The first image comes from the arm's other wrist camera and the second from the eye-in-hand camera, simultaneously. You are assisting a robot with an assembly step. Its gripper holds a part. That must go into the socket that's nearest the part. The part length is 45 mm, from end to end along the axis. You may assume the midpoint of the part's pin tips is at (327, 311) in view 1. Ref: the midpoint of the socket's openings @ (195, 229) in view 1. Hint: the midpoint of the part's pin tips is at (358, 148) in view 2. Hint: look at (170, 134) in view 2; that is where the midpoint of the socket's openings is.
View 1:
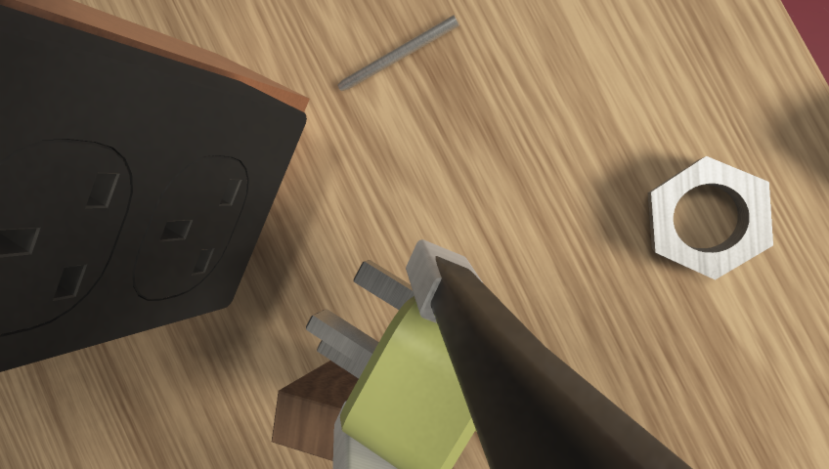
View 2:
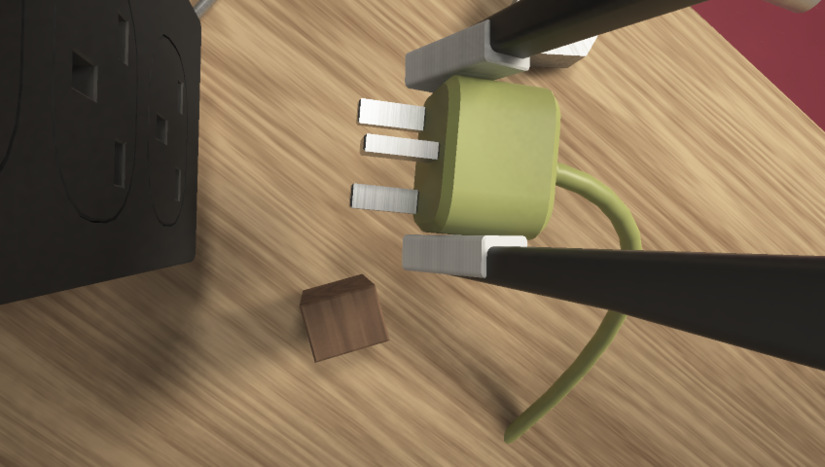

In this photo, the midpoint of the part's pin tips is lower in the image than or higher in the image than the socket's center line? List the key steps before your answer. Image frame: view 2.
Tip at (358, 148), socket at (170, 134)
Gap along the axis ≈ 43.9 mm
Pushed straight in, it lands at (169, 139)
Its miss has a component of 5.6 px down in the image
Scale that way ≈ 4.33 px/mm
Offset = 5.6 / 4.33 = 1.3 mm
Answer: lower
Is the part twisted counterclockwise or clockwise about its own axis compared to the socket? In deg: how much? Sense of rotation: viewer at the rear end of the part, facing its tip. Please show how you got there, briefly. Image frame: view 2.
Across its tip, its midline runs from (353, 206) to (363, 91)
Matched to the socket, that would run from (353, 206) to (363, 91)
So it's rolled about 0°
Answer: 0 deg
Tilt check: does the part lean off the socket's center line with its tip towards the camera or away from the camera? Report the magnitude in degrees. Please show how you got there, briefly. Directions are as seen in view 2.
Tip at (358, 148)
30 mm back along its center line: (474, 162)
If it were straight, that would be at (476, 154)
The difference has a component of 1.1 px away from the camera
At about 1.0 px/mm, that's 1.1 / 1.0 = 1.1 mm
Its rear end leans asin(1.1 / 30) = 2° that way, so its tip points towards the camera
Answer: 2 deg towards
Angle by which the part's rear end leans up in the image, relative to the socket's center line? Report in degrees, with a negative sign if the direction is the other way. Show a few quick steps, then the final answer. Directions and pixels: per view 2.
Tip at (358, 148)
30 mm back along its center line: (474, 162)
If it were straight, that would be at (476, 154)
The difference has a component of 8.0 px down in the image
At about 3.97 px/mm, that's 8.0 / 3.97 = 2.0 mm
Its rear end leans asin(2.0 / 30) = 4° that way, so its tip points up in the image
Answer: -4
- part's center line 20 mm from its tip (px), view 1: (393, 354)
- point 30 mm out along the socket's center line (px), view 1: (285, 281)
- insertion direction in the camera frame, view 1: [-0.86, -0.45, 0.24]
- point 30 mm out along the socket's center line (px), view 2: (300, 140)
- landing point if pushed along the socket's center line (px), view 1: (193, 233)
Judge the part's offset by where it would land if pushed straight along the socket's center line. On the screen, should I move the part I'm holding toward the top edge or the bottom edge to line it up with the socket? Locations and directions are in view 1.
top
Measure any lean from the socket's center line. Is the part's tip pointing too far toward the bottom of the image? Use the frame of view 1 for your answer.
No
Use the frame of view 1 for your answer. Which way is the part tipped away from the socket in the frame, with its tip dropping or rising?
rising
